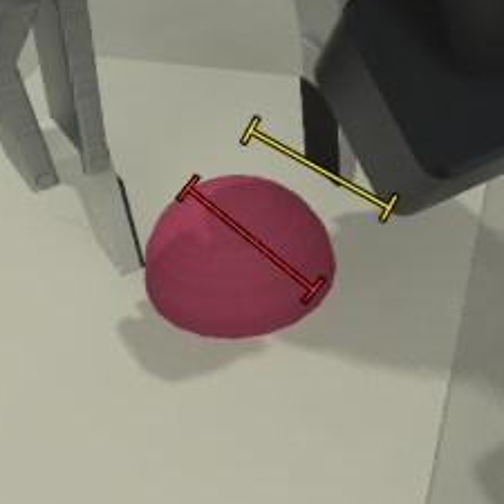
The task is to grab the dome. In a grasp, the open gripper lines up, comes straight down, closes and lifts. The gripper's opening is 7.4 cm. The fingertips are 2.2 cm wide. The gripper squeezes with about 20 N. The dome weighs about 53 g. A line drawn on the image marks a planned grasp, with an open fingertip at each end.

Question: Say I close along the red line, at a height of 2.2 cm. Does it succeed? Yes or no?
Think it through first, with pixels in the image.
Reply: Open fingertips: (188, 188) and (313, 289)
Way in: clear.
The fingers overlap it by 1.3 cm from their tips.
They meet a corner or a slope.
That's too steep for friction to hold.
Answer: No
